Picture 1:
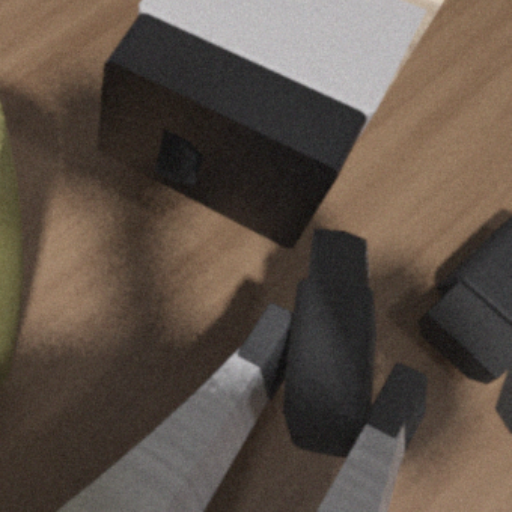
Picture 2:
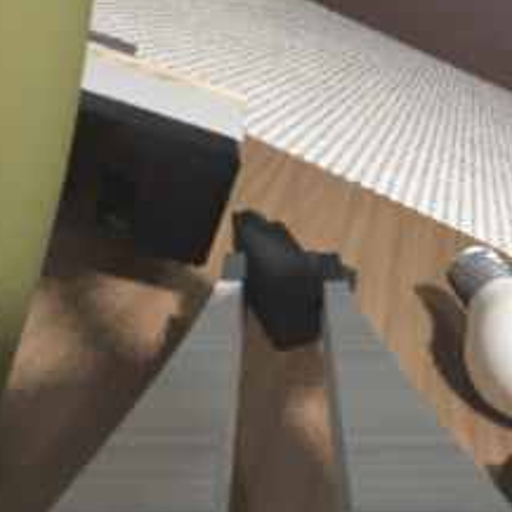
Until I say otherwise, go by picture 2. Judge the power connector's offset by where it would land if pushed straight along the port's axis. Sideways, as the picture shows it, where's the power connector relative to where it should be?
Too far right
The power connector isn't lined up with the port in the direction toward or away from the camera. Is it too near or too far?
Too far
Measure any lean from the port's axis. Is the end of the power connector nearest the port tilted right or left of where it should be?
left
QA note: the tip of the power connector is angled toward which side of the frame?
Left
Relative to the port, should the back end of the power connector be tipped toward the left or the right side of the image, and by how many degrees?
Toward the left side, 17 degrees
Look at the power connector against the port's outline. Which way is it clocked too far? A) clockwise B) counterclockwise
B
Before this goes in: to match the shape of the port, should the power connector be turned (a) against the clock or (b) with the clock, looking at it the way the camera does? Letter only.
b
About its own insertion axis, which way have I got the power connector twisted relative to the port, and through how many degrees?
Counterclockwise, through 21 degrees.
